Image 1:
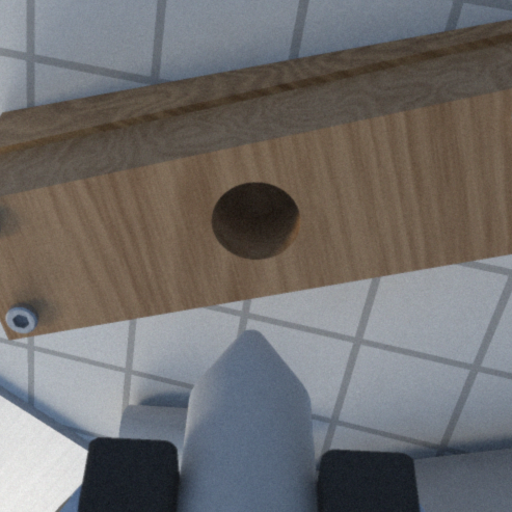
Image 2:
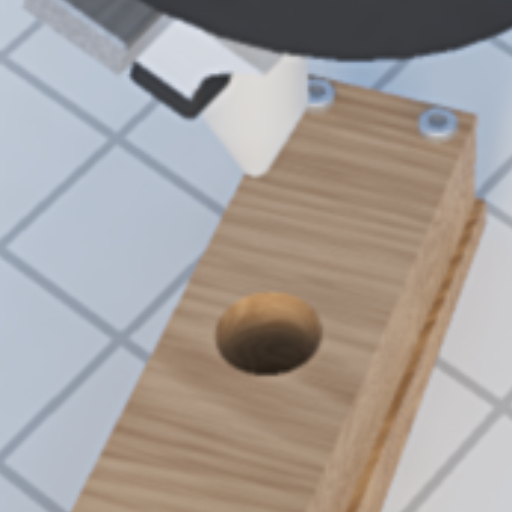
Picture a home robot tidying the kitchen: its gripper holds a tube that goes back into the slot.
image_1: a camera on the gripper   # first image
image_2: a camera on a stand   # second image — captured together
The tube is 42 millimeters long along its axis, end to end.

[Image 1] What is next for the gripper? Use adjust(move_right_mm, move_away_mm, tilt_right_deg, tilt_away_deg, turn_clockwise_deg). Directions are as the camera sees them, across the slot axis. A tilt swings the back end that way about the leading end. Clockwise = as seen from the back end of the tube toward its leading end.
adjust(0.2, 1.1, 0, 0, 0)
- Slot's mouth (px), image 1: [255, 221]
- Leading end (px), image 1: [251, 340]
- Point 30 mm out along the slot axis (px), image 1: [253, 313]
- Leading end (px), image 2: [255, 165]
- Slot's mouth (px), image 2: [268, 333]
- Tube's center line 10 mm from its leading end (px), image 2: [253, 118]
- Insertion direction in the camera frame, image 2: [-0.06, 0.75, 0.66]
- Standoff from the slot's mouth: 38 mm
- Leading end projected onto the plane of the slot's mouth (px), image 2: [261, 331]
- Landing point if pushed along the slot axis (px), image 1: [254, 216]
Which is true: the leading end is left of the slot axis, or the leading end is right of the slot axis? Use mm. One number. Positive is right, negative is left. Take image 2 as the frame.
-1
